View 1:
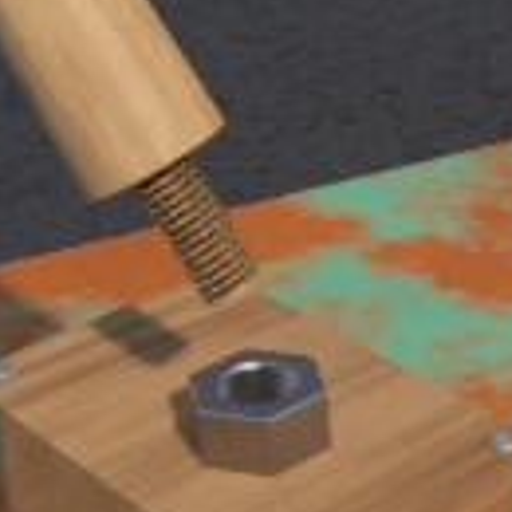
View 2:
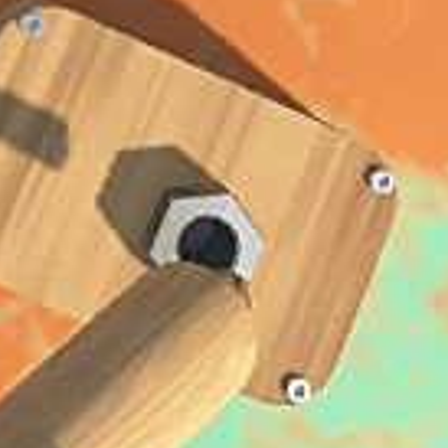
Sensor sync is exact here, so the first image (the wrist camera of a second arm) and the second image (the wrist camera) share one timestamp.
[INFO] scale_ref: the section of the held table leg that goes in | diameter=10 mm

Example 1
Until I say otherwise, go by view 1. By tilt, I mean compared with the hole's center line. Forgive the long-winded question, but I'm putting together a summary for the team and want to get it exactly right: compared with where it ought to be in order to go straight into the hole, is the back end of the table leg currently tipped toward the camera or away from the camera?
Away
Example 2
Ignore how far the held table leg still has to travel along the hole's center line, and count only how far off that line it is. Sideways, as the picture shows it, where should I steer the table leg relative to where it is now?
Further right
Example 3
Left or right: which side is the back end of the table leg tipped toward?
Left
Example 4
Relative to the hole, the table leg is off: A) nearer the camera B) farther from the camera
A
